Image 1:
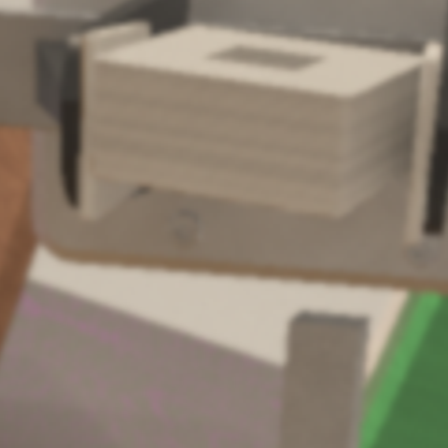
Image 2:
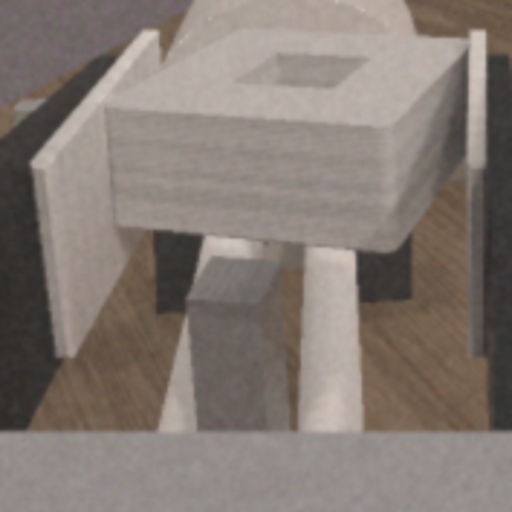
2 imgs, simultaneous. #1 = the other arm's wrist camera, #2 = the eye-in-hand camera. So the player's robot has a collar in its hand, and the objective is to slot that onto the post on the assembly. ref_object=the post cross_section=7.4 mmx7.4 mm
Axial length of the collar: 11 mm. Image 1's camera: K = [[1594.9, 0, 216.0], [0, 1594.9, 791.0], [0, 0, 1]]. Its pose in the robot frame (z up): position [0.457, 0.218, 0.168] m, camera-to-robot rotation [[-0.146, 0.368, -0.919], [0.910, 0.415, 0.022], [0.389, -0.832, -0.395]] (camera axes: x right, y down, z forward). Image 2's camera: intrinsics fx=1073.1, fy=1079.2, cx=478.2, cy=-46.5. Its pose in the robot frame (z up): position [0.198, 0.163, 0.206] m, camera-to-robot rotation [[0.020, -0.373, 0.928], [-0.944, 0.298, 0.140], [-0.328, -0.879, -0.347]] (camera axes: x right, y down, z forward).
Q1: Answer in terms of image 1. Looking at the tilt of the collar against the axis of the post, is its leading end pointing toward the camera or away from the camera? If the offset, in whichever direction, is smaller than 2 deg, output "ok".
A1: Away

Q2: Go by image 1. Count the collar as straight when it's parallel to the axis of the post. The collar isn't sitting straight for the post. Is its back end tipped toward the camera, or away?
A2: Toward

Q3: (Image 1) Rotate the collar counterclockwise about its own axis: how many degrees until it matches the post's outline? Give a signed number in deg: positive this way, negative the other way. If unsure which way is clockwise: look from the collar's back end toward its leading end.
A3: 8

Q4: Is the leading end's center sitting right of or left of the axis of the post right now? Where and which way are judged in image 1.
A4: Left

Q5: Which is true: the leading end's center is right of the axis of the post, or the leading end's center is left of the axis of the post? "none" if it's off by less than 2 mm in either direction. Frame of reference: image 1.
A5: Left

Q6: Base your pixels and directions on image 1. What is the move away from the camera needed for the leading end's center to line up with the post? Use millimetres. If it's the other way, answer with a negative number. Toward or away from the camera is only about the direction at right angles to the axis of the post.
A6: -4.1

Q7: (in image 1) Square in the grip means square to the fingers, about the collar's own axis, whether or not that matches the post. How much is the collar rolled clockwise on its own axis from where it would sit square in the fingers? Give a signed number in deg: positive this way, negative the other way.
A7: 15
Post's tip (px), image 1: [329, 318]
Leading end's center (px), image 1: [257, 172]
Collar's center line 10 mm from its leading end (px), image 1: [266, 66]
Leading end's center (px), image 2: [309, 180]
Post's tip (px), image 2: [234, 279]
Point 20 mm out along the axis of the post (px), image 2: [221, 98]
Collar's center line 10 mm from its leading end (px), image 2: [303, 77]
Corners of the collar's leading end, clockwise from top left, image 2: [107, 227], [246, 124], [478, 140], [395, 256]
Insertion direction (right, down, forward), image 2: [-0.01, 0.95, 0.31]
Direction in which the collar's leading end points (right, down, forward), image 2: [0.02, 0.98, 0.19]
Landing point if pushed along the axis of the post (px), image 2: [315, 300]
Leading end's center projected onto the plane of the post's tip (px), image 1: [249, 307]
